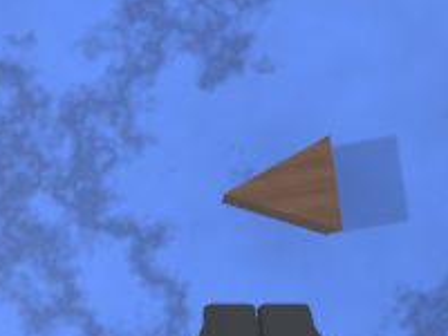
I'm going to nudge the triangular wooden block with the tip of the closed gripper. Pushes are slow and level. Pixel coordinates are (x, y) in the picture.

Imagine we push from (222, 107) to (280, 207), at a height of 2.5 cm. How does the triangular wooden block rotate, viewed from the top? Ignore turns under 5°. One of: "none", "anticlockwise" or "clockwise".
anticlockwise

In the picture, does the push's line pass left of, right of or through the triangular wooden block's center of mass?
Left of it

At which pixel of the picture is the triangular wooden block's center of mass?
(292, 191)
